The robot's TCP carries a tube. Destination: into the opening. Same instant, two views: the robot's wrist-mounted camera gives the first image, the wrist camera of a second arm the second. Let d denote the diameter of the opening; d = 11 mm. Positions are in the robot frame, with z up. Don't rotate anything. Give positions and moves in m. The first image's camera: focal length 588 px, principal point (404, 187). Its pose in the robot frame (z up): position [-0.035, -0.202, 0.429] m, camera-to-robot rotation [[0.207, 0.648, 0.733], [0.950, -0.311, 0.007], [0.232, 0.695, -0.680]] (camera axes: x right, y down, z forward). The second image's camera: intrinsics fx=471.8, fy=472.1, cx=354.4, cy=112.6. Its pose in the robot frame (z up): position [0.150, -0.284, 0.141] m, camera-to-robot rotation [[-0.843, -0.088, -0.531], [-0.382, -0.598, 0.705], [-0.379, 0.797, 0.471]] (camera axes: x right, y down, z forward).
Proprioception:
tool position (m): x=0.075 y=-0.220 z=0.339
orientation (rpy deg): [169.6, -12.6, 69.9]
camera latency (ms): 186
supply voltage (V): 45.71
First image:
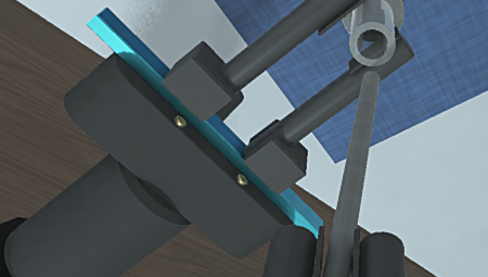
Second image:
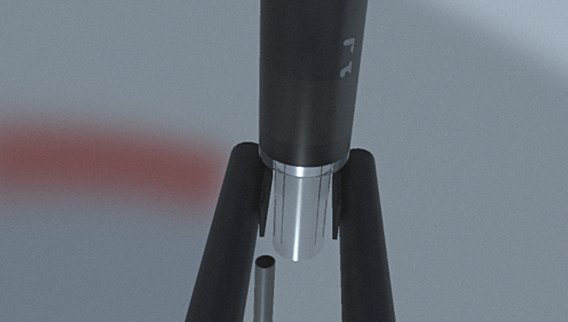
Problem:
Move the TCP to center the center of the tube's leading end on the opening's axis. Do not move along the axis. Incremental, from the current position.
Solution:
x=-0.011 y=0.004 z=-0.002

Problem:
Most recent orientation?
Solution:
[169.6, -12.6, 69.9]
